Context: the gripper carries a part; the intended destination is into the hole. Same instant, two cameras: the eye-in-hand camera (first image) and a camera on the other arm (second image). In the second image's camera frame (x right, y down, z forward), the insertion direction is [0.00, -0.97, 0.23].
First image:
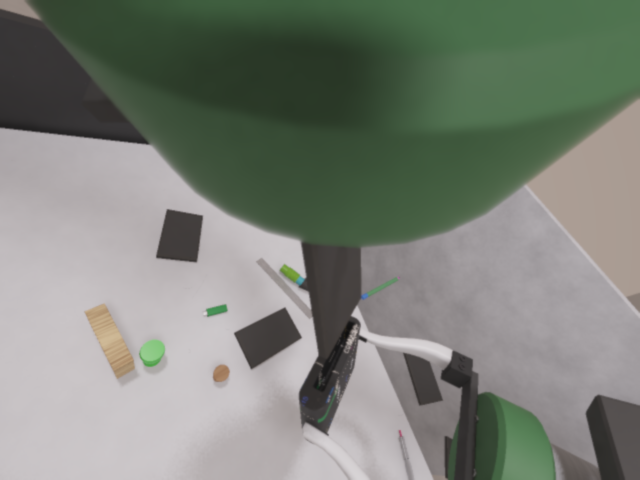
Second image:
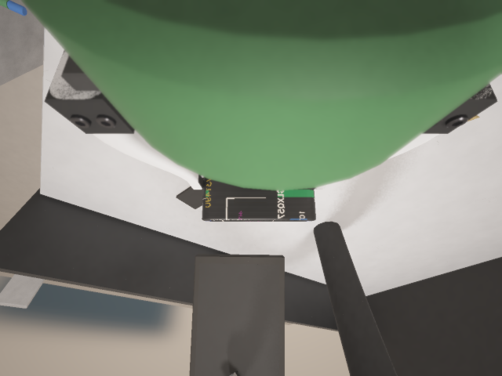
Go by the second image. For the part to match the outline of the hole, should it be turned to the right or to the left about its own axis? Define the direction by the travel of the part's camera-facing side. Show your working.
Across its tip, its midline runs from x=196, y=254 to x=283, y=255
Matched to the hole, that would run from x=196, y=254 to x=283, y=256
So it's rolled about 2° to the right
So: left

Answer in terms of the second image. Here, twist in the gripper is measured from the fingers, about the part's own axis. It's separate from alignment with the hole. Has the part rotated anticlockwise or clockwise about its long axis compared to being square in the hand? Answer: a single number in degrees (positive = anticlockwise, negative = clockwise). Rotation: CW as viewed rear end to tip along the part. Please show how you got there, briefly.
Across its tip, its midline runs from x=196, y=254 to x=283, y=255
Square in the fingers, that would run from x=205, y=251 to x=281, y=260
So it's rolled about 29° clockwise
So: -29

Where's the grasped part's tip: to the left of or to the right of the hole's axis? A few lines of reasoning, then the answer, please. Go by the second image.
Tip at x=240, y=255, hole at x=253, y=220
Gap along the axis ≈ 23.9 mm
Pushed straight in, it lands at x=240, y=220
Its miss has a component of 12.5 px to the left
Scale that way ≈ 1.39 px/mm
Offset = 12.5 / 1.39 = 9.0 mm
So: left

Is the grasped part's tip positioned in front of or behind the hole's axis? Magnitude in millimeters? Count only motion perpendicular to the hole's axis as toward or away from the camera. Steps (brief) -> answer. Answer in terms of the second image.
The second image: tip at x=240, y=255, hole at x=253, y=220
The first image: tip at x=341, y=323, hole at x=336, y=351
Let g be the gap along the axis, d the offset away from the second image's camera, and s the offset to the right in the second image
s ≈ -9.0 mm
In the second image it looks 23.8 mm out along the axis: 1.0 g + 0.08 d = 23.8
In the first image it looks 2.9 mm across the axis (right is positive): -0.93 d - 0.36 s = 2.9
Solving: g = 23.8 mm, d = 0.4 mm
So: behind, 0.4 mm

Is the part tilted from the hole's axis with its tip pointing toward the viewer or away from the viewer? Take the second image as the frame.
toward

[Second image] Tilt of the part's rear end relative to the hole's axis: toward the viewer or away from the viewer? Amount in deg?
away, 7°
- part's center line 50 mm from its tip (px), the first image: x=338, y=271
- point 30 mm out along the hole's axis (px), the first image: x=337, y=328
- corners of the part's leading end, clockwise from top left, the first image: x=354, y=295, x=361, y=297, x=326, y=358, x=318, y=355
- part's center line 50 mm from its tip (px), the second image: x=238, y=332
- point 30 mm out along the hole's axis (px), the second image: x=253, y=264
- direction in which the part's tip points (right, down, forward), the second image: [0.02, -0.99, 0.11]
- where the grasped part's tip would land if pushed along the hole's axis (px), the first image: x=340, y=341
